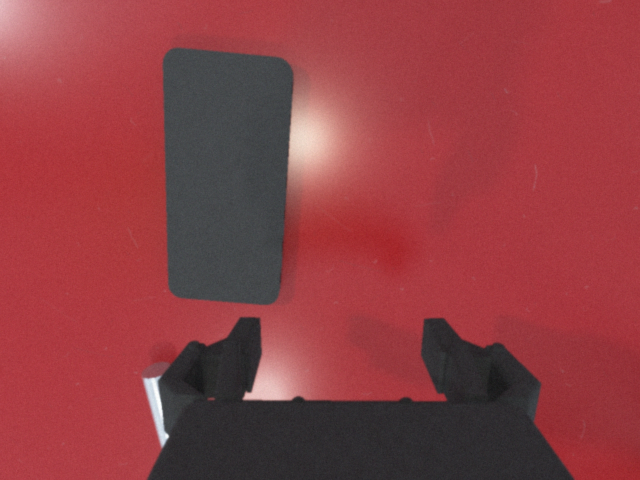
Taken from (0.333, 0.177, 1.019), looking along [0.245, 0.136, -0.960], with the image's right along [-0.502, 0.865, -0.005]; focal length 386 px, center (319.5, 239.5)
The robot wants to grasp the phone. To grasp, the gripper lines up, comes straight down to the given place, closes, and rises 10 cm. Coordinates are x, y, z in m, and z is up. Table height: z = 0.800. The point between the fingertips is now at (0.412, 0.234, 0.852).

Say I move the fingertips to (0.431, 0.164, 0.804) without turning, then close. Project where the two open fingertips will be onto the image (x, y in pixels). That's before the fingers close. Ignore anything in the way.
(154, 265) and (285, 266)

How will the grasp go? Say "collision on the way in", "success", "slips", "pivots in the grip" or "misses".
success
